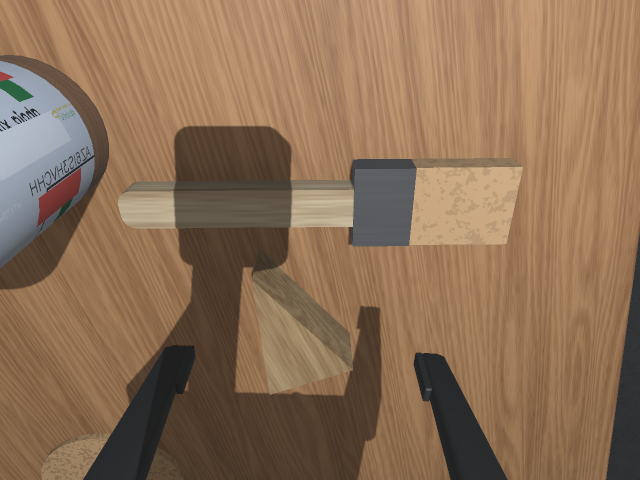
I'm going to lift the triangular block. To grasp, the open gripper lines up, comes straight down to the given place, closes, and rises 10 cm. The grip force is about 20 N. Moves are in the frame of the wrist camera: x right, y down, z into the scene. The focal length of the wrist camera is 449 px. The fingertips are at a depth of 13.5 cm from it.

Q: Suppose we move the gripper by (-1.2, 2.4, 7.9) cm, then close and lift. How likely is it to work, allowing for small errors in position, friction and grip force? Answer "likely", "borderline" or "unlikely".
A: unlikely

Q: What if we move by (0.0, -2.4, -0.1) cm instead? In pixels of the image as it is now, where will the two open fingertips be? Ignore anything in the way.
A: (194, 272) and (414, 280)

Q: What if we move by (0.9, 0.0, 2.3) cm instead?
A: (238, 333) and (425, 339)
